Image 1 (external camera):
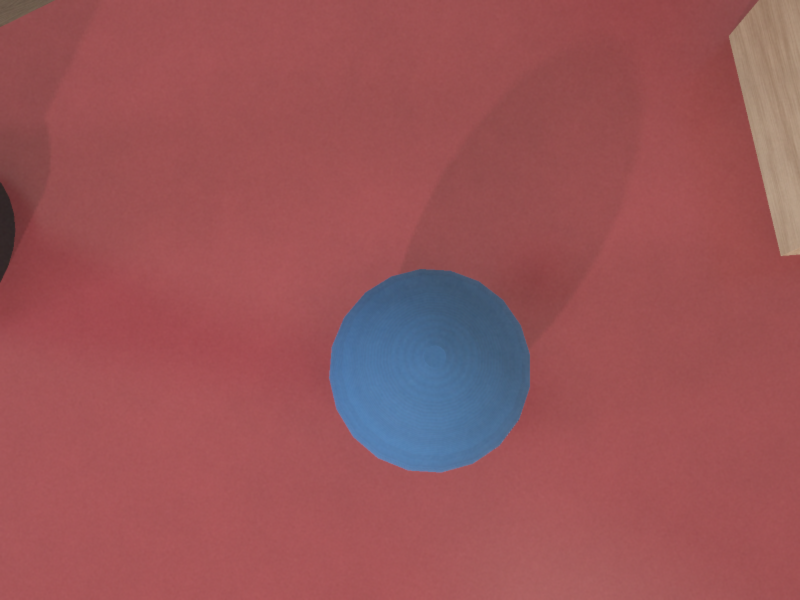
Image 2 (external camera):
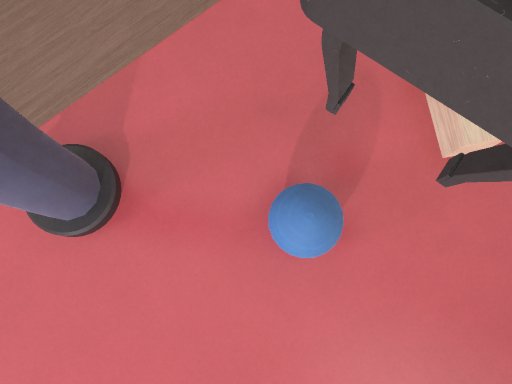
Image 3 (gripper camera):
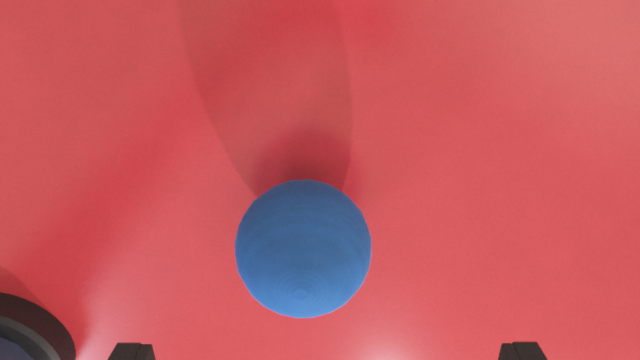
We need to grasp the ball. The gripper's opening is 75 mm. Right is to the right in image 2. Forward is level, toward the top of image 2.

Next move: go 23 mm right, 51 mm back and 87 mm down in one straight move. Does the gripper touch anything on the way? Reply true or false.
false
